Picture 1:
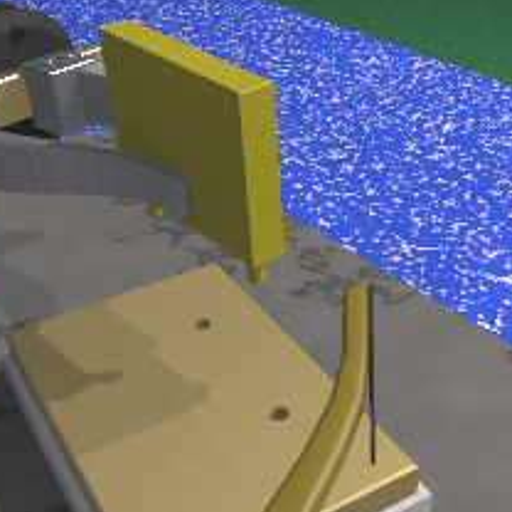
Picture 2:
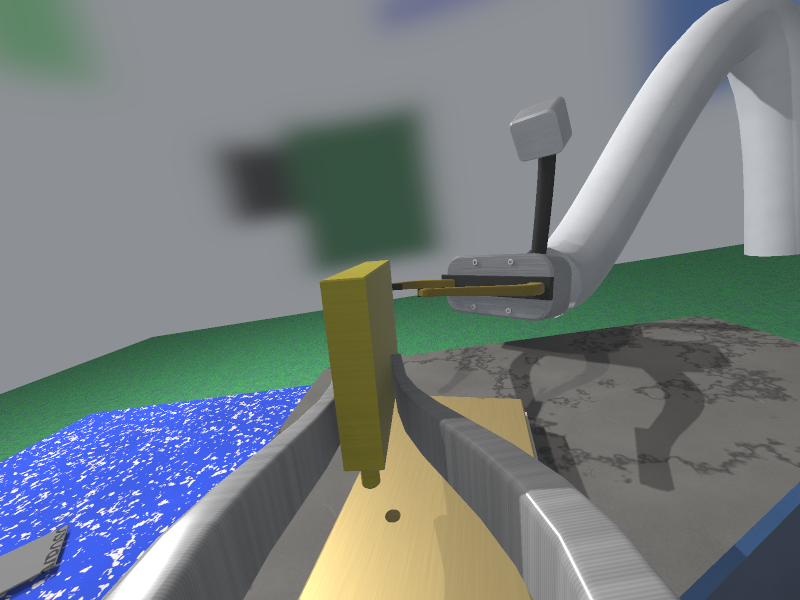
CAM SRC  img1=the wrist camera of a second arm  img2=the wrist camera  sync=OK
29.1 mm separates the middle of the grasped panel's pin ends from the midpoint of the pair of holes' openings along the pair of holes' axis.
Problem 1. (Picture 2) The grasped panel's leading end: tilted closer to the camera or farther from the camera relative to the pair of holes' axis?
closer

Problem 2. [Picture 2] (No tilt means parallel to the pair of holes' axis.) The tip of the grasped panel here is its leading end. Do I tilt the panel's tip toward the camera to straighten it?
No.

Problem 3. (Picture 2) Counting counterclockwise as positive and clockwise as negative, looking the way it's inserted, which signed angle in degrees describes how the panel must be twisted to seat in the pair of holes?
-10°

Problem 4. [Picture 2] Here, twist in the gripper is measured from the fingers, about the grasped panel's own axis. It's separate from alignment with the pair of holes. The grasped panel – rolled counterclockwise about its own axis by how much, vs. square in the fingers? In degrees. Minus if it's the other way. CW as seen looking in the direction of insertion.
-9

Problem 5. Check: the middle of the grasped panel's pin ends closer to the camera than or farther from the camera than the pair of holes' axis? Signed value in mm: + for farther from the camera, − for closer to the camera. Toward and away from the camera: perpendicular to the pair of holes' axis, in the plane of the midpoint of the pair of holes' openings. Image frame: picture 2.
-18

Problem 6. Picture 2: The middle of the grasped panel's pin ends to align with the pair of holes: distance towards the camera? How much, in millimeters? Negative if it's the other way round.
-18

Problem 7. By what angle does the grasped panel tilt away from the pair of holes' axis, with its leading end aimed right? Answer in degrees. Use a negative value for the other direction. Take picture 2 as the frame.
-1

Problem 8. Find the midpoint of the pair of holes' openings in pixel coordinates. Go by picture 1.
[237, 366]

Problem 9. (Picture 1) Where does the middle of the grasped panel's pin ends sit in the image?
[203, 244]

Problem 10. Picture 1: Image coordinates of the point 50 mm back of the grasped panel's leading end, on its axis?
[181, 70]

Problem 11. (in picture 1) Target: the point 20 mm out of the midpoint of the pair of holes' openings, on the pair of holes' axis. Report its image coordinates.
[230, 307]

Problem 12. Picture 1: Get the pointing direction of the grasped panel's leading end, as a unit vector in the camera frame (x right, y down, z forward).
[0.00, 0.81, 0.58]

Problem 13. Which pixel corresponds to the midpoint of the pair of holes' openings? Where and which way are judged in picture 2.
[407, 466]

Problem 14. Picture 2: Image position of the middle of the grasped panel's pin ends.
[381, 431]

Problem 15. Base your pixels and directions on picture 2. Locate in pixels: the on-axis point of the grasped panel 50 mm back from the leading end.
[366, 282]

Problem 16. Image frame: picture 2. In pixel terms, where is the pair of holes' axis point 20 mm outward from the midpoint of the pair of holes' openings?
[403, 422]

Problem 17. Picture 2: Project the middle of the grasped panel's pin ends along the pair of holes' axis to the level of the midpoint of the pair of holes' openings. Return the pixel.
[389, 504]

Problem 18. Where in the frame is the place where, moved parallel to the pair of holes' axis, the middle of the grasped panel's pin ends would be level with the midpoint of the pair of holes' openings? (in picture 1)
[214, 329]
